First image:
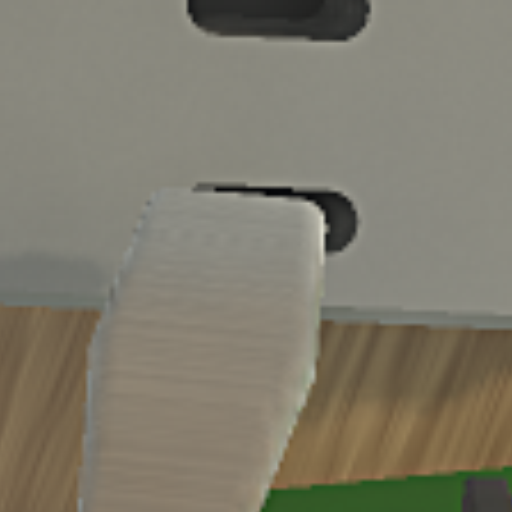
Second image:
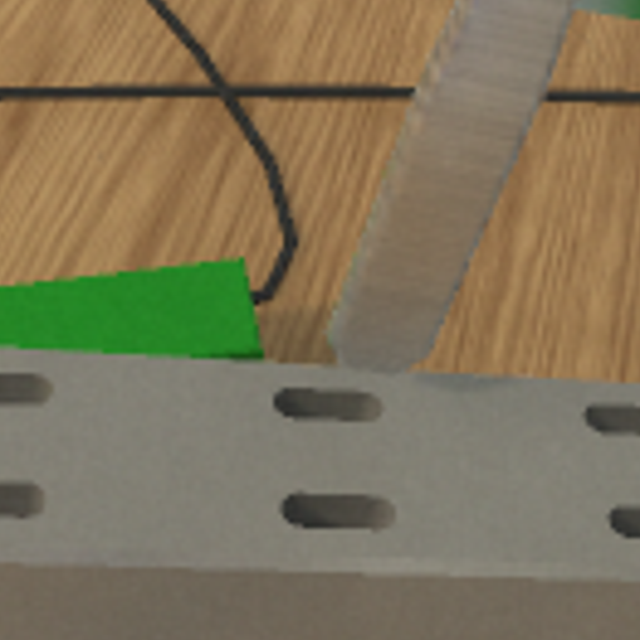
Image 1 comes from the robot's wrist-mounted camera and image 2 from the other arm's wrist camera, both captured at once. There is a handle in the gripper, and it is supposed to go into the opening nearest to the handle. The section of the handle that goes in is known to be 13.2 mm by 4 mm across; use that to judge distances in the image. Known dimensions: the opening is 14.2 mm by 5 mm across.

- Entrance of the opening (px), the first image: [266, 219]
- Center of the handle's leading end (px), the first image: [237, 208]
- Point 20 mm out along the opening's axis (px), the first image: [287, 254]
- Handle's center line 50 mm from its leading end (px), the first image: [194, 394]
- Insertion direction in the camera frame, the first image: [-0.01, -0.04, 1.00]
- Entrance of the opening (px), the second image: [328, 404]
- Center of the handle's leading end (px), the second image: [368, 365]
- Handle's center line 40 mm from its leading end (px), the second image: [478, 96]
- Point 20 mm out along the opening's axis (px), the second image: [357, 299]
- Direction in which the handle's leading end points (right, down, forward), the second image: [-0.28, 0.69, 0.66]
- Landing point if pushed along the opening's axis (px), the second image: [353, 417]
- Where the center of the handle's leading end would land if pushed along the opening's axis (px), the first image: [229, 193]
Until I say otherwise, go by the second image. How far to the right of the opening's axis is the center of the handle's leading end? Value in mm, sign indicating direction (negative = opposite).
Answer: 3
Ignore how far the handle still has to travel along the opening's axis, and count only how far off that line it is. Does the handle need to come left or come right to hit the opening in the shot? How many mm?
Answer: Left, 3 mm
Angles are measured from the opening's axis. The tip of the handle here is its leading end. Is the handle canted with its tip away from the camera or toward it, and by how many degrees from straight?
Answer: Tip toward the camera, 6.9°
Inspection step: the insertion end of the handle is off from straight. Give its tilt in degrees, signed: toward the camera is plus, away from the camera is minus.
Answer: 6.9°
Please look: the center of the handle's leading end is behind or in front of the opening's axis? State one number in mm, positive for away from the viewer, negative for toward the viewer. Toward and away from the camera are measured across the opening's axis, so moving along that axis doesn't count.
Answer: -1
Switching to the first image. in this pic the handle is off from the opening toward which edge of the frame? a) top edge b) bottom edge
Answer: a
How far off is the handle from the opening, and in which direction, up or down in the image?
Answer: 2 mm up
